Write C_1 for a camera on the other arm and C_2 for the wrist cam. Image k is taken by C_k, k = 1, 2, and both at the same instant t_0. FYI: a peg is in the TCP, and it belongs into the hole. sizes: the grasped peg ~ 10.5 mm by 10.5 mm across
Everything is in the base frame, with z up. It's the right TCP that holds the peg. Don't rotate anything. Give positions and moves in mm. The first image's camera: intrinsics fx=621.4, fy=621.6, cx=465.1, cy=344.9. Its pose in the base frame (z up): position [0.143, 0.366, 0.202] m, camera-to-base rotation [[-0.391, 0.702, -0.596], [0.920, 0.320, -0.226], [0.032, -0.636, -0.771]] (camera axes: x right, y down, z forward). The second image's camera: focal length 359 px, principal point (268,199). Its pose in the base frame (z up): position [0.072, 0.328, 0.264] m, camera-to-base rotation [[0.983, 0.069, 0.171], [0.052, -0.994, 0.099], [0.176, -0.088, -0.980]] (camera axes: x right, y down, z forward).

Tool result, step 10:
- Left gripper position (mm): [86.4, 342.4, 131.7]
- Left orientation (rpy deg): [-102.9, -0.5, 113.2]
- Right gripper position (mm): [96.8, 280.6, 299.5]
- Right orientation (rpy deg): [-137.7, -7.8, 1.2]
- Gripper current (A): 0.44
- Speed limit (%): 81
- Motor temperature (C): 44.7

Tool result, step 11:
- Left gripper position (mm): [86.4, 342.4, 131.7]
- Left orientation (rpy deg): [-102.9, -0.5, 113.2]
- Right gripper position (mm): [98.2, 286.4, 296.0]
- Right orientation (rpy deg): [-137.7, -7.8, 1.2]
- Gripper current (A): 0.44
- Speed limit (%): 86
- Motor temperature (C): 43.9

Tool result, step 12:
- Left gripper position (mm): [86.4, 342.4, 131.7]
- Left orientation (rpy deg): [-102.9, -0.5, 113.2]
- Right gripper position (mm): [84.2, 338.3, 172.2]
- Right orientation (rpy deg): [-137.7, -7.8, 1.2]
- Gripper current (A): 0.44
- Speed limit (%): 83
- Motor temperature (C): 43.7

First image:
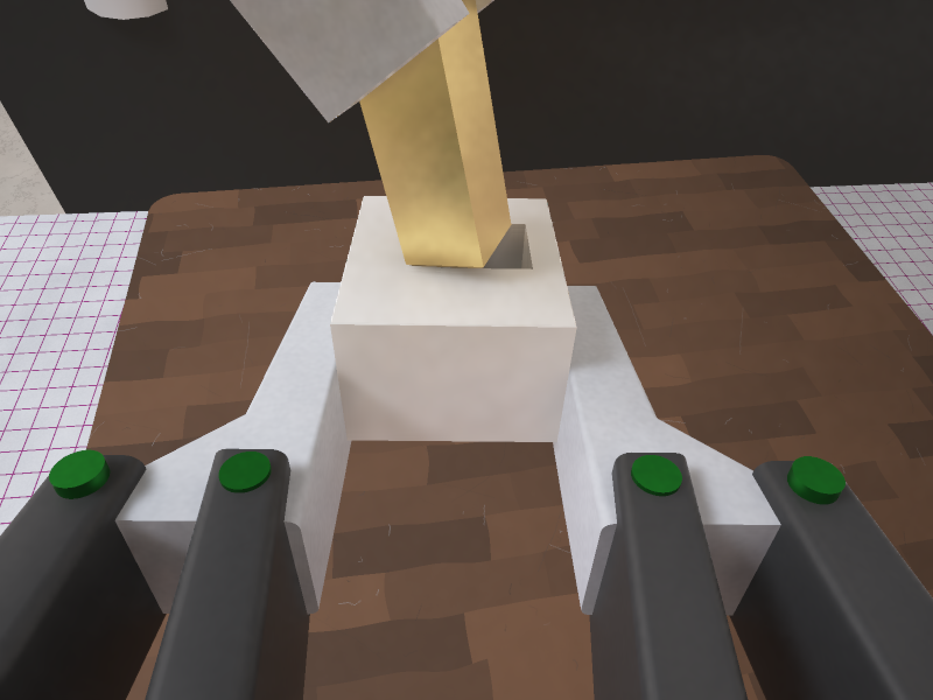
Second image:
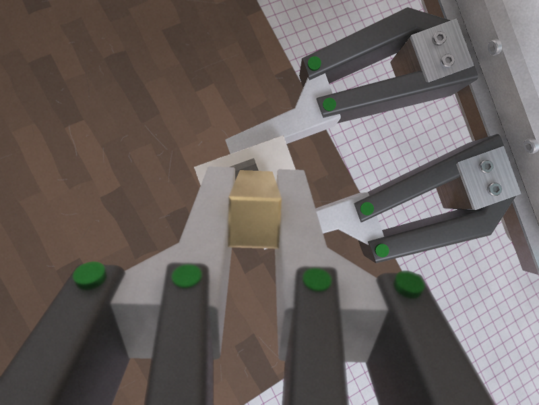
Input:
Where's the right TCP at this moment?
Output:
[84.2, 338.3, 172.2]

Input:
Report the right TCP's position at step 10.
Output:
[96.8, 280.6, 299.5]

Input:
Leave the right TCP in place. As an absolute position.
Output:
[84.2, 338.3, 172.2]
